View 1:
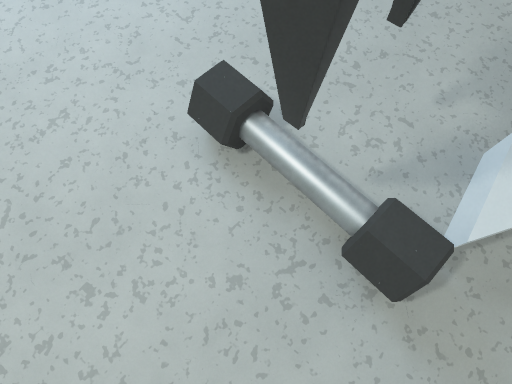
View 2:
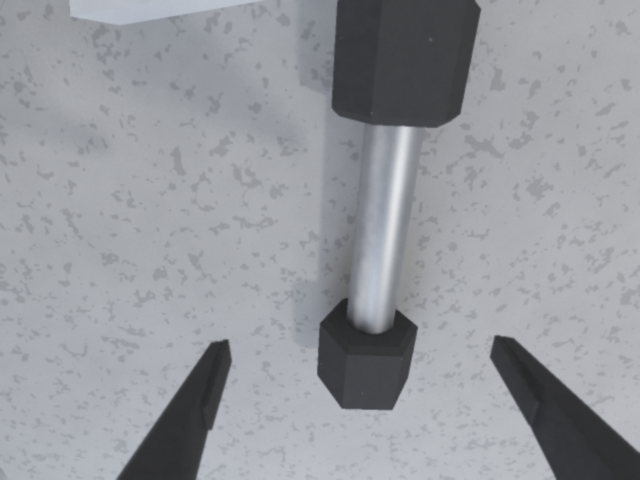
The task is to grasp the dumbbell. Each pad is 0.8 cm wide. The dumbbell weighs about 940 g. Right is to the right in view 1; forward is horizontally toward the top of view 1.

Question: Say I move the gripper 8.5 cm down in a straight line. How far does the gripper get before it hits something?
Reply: All the way
